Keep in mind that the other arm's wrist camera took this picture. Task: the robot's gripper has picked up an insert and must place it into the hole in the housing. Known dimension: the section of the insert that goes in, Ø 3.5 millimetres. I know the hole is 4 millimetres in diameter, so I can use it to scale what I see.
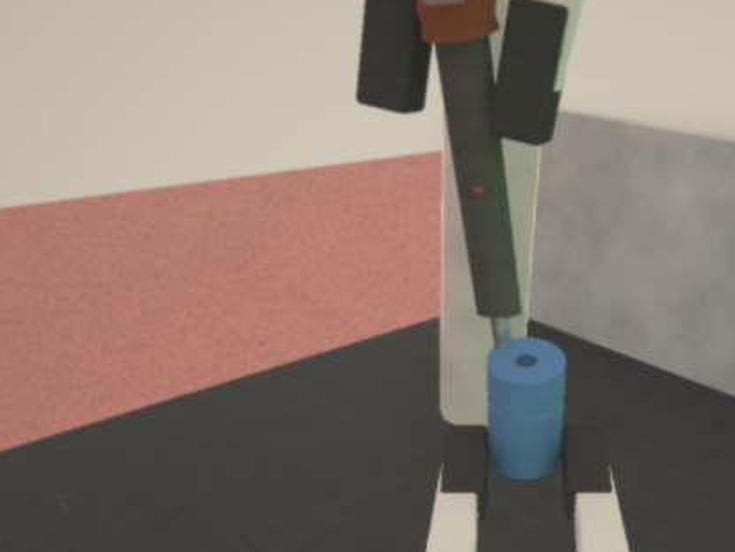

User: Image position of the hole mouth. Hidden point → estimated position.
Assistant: x=526, y=360
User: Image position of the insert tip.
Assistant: x=503, y=345
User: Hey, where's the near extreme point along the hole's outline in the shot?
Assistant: x=526, y=366
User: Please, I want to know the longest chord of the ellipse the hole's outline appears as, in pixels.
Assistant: 22
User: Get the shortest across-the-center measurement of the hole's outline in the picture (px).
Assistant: 13
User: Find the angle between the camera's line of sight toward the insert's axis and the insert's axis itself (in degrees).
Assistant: 57
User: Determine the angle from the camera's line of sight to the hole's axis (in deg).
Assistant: 54
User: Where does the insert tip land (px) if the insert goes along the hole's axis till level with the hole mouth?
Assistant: x=503, y=357
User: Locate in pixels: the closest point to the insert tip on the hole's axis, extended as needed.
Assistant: x=526, y=348
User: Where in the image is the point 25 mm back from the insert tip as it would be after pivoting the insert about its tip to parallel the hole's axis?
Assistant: x=502, y=215
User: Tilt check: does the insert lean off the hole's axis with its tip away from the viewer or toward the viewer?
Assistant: toward
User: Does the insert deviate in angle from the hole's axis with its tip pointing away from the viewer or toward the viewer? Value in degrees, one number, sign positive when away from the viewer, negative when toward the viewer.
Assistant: -2
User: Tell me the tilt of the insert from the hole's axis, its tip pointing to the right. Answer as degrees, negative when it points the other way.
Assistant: +6
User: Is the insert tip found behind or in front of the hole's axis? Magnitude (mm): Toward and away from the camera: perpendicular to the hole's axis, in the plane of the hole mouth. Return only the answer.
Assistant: 0.9 mm behind
